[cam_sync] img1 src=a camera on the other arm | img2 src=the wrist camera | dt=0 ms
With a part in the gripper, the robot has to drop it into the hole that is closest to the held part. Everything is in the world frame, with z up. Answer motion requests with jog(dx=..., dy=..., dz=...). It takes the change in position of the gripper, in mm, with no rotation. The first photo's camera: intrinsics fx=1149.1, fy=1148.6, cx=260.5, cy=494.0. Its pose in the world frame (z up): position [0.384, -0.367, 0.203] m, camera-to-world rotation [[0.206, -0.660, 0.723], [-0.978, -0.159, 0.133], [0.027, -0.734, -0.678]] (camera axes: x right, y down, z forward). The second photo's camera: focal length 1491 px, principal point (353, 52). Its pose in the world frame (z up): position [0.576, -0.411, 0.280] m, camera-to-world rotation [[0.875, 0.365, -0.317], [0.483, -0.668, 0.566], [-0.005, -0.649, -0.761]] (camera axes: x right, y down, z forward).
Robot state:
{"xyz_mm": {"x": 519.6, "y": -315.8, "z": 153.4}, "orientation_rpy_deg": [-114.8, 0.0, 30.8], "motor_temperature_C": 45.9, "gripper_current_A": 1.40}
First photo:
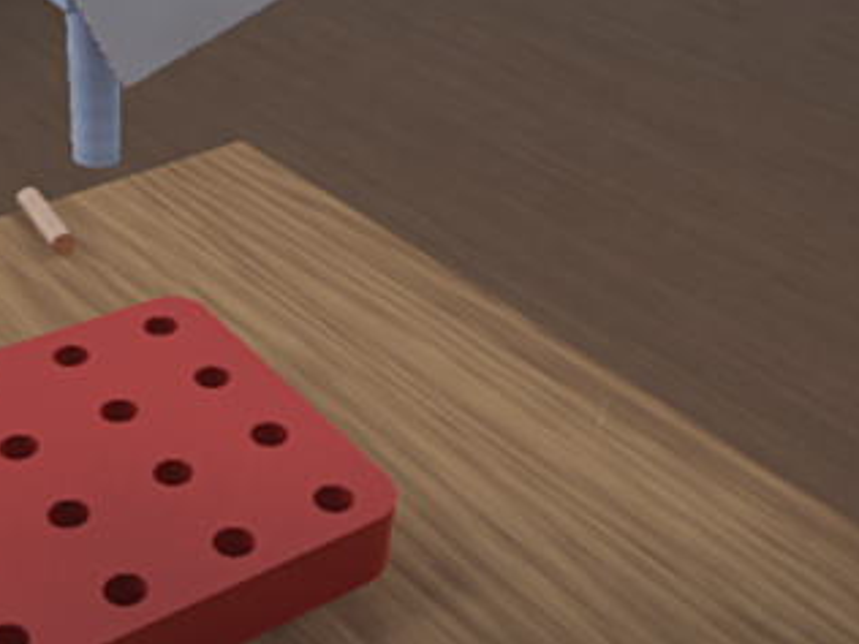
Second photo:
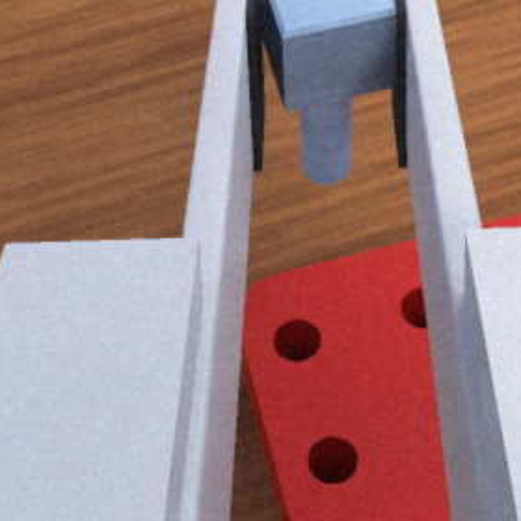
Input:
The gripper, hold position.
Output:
jog(dx=0.0, dy=0.0, dz=0.0)

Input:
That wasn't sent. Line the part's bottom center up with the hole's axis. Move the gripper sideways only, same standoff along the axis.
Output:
jog(dx=-0.9, dy=0.4, dz=0.0)
